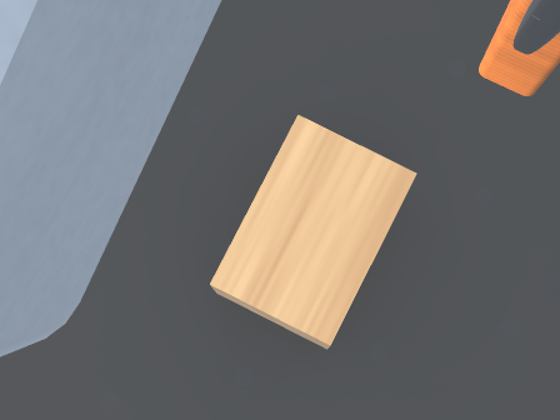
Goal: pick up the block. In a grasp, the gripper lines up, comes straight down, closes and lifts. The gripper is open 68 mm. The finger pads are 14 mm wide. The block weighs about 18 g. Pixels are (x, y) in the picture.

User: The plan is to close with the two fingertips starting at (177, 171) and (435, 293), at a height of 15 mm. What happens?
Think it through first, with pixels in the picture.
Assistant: Way in: clear.
The fingers overlap it by 7 mm from their tips.
Width at the pads: 30 mm
Once gripped, the pads press on it head-on.
Weight: about 18 g
Center of mass: (313, 235), 1 mm horizontally from the middle of where it's gripped
The pads can hold that.
Answer: It's held firmly, and lifts cleanly.
